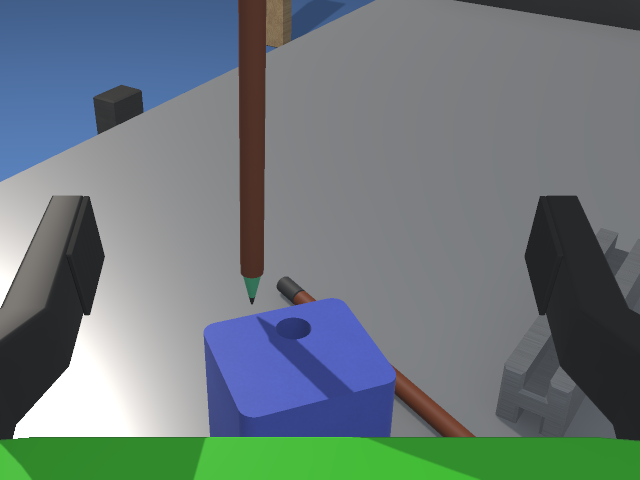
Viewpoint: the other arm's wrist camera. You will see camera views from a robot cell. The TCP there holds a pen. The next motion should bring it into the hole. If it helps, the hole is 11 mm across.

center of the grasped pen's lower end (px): [252, 303]
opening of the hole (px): [293, 328]
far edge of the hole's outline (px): [293, 317]
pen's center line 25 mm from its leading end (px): [252, 235]
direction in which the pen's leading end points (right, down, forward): [-0.04, 0.85, 0.52]
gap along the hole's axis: 3.1 mm
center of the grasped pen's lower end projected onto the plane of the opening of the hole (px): [252, 311]
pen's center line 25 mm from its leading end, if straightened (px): [250, 235]
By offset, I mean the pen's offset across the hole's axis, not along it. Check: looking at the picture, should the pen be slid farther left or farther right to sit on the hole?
Farther right
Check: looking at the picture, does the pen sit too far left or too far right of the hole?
Too far left
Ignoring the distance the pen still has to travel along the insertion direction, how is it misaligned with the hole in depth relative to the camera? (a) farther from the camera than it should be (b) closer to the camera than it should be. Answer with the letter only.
a
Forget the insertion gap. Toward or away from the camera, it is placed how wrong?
Too far away from the camera
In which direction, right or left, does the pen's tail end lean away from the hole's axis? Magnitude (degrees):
1° right
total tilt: 1°
